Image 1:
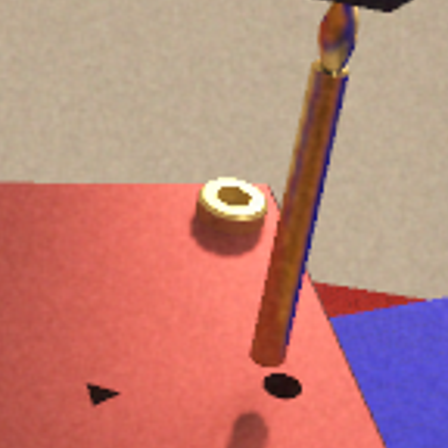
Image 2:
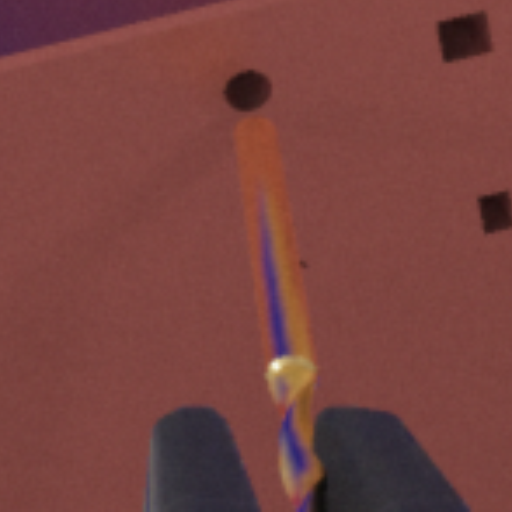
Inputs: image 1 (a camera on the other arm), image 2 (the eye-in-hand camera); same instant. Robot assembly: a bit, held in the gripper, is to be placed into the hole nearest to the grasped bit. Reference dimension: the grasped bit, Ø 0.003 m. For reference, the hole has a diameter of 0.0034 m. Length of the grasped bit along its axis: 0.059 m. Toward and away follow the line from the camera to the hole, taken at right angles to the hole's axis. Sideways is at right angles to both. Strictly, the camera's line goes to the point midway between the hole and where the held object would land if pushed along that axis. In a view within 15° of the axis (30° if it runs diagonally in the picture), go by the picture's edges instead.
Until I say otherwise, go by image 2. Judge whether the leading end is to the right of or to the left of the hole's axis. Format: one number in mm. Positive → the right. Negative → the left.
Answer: -0.7
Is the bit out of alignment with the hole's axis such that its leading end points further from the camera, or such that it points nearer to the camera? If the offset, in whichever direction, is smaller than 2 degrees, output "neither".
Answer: further
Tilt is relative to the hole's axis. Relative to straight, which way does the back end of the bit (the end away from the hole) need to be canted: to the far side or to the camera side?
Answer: Far side
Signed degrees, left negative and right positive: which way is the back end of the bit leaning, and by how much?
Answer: -8°
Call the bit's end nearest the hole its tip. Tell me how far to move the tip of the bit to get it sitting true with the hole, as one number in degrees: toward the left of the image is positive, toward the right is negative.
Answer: 8°
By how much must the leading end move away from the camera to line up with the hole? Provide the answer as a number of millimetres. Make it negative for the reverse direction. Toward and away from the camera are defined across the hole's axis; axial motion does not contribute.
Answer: -1.6
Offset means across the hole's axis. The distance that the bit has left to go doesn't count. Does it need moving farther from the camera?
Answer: No.
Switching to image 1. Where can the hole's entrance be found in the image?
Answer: (282, 386)
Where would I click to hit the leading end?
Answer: (266, 360)
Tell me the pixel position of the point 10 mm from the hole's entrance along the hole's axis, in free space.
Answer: (303, 293)
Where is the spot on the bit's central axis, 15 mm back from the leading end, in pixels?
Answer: (301, 199)
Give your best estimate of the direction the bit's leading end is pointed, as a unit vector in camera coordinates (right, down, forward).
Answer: [-0.26, 0.84, 0.47]
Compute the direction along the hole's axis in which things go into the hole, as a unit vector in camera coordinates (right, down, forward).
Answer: [-0.27, 0.75, 0.61]
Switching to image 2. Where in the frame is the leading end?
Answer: (255, 132)
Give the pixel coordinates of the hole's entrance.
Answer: (247, 90)
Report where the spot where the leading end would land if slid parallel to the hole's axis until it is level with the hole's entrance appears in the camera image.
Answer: (246, 112)
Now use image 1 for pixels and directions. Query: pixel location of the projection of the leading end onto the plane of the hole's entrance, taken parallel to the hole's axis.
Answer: (261, 383)
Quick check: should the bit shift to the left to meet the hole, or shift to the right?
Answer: It should shift to the right.
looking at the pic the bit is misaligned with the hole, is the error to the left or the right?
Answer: to the left
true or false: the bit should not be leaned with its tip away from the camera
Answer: false
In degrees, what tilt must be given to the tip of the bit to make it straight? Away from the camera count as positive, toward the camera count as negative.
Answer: +10°
